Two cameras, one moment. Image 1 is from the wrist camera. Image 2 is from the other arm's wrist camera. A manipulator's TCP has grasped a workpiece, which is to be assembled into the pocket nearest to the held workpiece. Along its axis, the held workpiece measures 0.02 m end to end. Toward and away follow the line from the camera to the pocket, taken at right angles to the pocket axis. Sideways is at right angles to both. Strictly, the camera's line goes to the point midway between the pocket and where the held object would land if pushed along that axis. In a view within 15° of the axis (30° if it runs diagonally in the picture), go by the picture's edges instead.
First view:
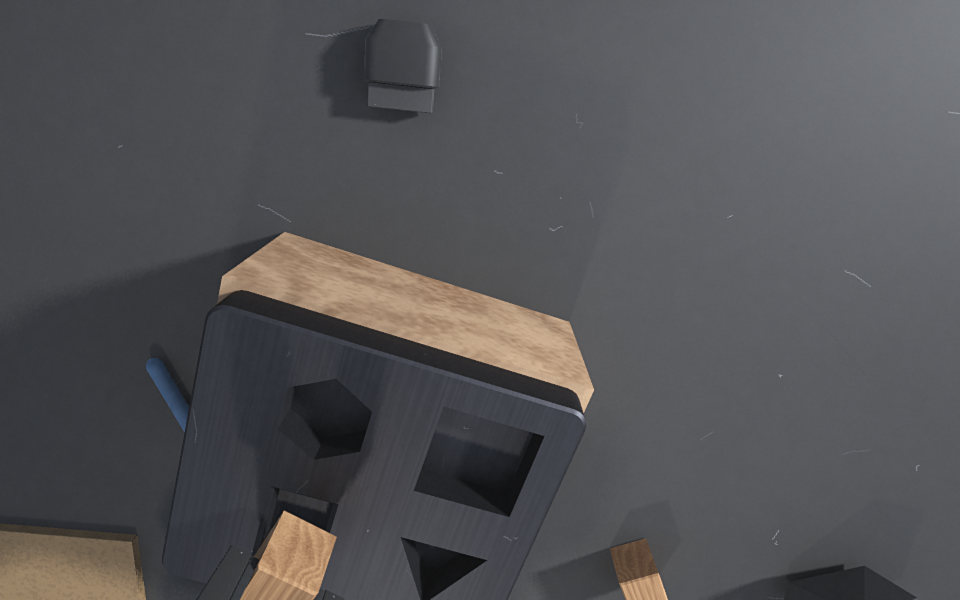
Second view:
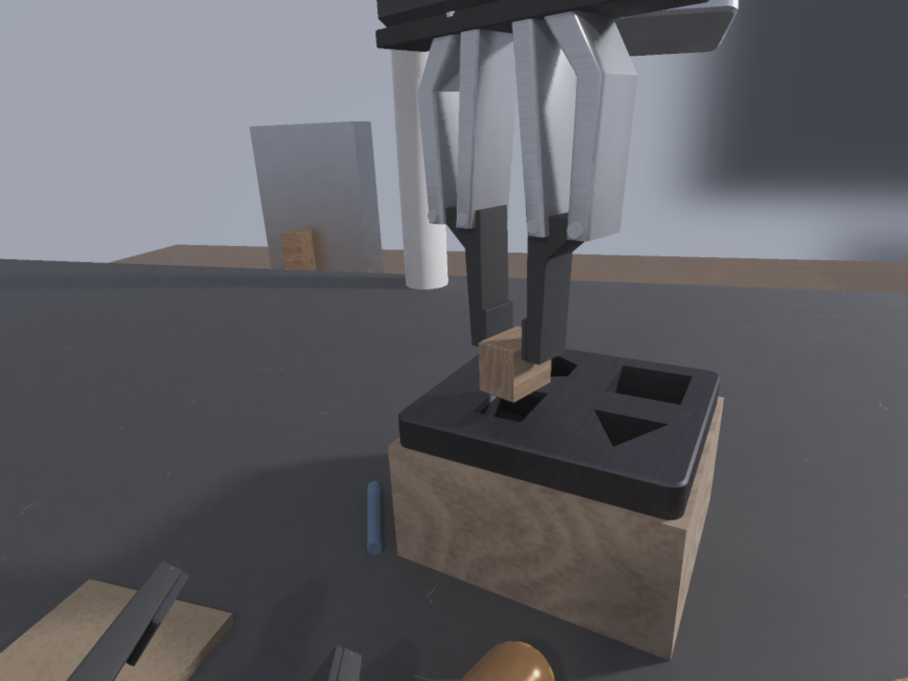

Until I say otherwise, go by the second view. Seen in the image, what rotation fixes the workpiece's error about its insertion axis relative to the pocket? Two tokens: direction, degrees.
anticlockwise 15
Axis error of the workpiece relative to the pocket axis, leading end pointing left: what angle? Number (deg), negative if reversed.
0
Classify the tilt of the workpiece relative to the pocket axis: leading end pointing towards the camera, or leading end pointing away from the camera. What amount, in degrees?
0°
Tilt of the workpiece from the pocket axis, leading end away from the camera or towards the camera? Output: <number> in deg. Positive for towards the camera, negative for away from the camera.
0
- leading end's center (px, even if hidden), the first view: (292, 549)
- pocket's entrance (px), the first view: (294, 530)
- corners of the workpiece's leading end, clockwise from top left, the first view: (285, 511), (334, 535), (299, 585), (252, 562)
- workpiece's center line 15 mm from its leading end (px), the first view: (274, 593)
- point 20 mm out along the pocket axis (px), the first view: (270, 586)
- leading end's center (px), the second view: (515, 387)
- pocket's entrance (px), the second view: (511, 402)
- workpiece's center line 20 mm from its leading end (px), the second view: (515, 337)
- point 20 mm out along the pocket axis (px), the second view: (511, 354)
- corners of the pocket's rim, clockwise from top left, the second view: (477, 410), (504, 386), (543, 394), (519, 420)
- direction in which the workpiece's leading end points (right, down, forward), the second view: [0.04, 0.94, 0.35]
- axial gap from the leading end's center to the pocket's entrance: 7 mm
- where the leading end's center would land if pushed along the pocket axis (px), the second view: (515, 403)
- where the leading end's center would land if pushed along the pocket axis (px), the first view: (300, 532)
